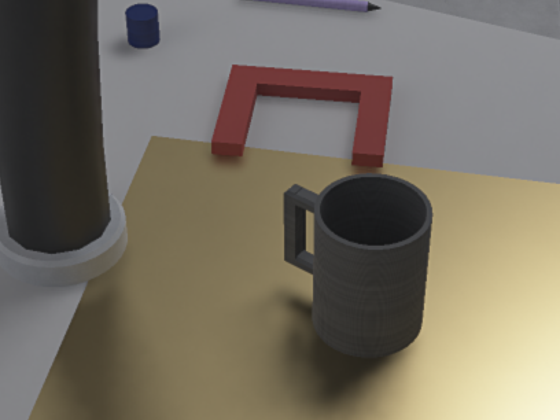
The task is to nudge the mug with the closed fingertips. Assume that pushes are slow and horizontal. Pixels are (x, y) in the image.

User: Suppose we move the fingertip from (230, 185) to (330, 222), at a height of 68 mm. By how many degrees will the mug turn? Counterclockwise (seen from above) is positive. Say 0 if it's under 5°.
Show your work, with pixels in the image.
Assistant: In the image, it goes mostly right.
The center of mass is at (361, 268). Projected to the push's height, it's at (363, 234).
The push's line passes through the center of mass.
Pushing right, through the center of mass, slides it with almost no turn.
Answer: 0
